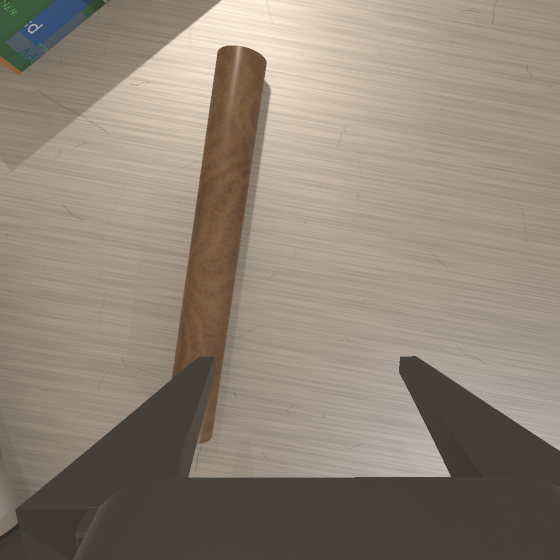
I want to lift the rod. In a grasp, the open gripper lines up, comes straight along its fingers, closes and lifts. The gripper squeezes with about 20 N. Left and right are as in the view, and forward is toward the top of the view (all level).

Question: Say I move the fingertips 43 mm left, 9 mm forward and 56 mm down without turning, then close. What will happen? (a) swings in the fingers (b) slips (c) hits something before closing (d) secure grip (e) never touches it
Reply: d

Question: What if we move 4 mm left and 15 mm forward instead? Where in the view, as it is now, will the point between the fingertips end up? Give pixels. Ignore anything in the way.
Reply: (296, 318)

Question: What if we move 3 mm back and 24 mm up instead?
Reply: (313, 396)

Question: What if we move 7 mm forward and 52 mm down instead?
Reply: (299, 321)

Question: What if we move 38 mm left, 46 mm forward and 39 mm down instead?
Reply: (213, 236)

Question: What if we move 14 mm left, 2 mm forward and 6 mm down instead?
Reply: (266, 355)

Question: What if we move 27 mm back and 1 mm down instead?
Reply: (306, 437)

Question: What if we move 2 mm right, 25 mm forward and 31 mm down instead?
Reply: (308, 284)
